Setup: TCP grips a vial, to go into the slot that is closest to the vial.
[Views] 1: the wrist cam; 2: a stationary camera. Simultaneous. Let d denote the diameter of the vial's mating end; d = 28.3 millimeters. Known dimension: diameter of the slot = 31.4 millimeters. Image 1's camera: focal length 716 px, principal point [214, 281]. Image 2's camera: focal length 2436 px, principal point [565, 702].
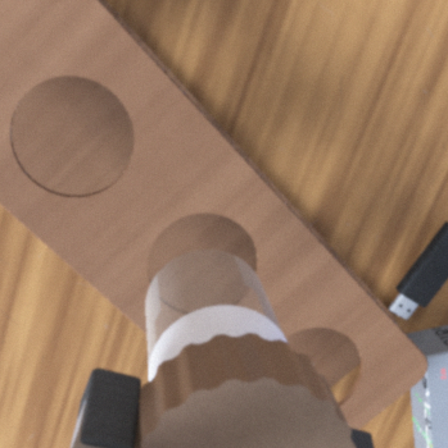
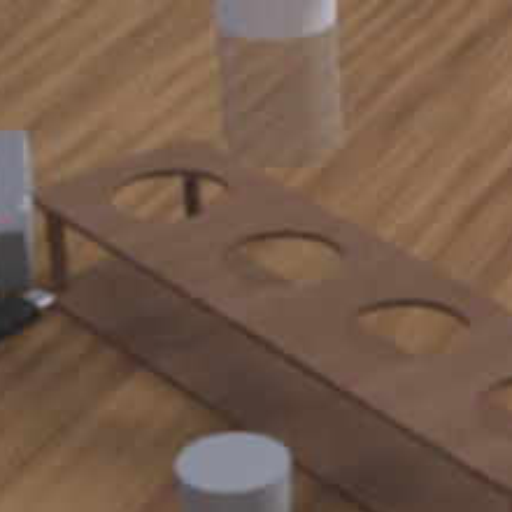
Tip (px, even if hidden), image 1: [205, 303]
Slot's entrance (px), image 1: [203, 266]
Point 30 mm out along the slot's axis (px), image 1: [215, 311]
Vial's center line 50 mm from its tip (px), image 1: [233, 421]
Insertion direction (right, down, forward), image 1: [-0.11, -0.38, 0.92]
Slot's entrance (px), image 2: [282, 258]
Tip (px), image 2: [283, 143]
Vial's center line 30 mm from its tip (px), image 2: [276, 25]
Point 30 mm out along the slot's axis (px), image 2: [274, 147]
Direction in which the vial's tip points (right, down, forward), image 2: [-0.01, 0.80, 0.60]
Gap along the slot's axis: 33 mm
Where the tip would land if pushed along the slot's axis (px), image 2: [291, 264]
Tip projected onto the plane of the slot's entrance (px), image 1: [193, 255]
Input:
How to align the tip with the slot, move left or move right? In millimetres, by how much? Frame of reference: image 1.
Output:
Right, 2 mm
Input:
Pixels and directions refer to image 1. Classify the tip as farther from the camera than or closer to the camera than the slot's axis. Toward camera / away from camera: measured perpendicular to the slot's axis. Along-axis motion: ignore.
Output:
Closer
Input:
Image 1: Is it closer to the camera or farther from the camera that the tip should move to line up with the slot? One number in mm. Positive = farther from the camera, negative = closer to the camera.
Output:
4
